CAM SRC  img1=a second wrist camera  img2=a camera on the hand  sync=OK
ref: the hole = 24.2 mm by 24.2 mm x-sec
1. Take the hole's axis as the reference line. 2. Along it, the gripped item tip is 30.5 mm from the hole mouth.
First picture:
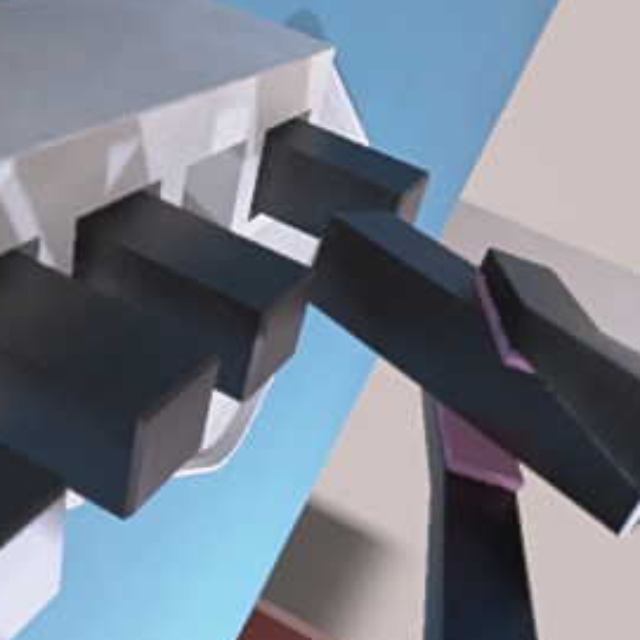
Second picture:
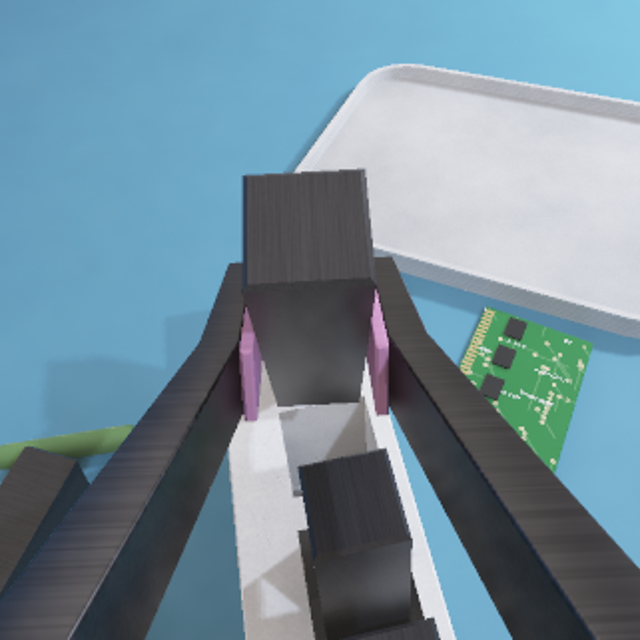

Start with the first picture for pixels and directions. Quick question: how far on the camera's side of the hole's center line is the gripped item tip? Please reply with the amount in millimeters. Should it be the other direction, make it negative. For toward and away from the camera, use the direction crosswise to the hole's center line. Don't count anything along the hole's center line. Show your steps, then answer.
The first picture: tip at (342, 251), hole at (210, 203)
The second picture: tip at (316, 364), hole at (330, 443)
Let g be the gap along the axis, d the offset away from the first picture's camera, and s the offset downward in the first picture
s ≈ -2.4 mm
In the first picture it looks 28.8 mm out along the axis: 0.91 g + 0.42 d = 28.8
In the second picture it looks 17.9 mm out along the axis: 0.49 g + 0.8 d - 0.34 s = 17.9
Solving: g = 30.4 mm, d = 2.7 mm
=> -2.7

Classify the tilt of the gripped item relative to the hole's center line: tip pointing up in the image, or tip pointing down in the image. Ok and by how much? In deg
9° up

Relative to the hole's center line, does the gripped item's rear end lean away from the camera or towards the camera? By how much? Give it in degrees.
19° towards

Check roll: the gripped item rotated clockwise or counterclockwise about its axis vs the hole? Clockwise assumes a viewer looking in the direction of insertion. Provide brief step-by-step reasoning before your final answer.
Across its tip, its midline runs from (329, 286) to (356, 213)
Matched to the hole, that would run from (333, 285) to (352, 214)
So it's rolled about 9° clockwise
=> Clockwise

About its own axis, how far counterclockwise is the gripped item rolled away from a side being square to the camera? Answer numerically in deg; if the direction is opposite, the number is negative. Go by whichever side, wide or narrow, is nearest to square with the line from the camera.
+24
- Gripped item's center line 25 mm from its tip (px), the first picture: (431, 312)
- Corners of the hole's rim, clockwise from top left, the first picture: (186, 166), (248, 137), (229, 234), (170, 271)
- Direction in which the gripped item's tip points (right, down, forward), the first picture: [-0.69, -0.53, 0.49]
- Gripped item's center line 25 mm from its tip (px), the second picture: (314, 333)
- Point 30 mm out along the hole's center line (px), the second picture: (322, 377)
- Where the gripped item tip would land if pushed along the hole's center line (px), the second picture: (324, 432)
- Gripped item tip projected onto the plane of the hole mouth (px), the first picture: (219, 195)
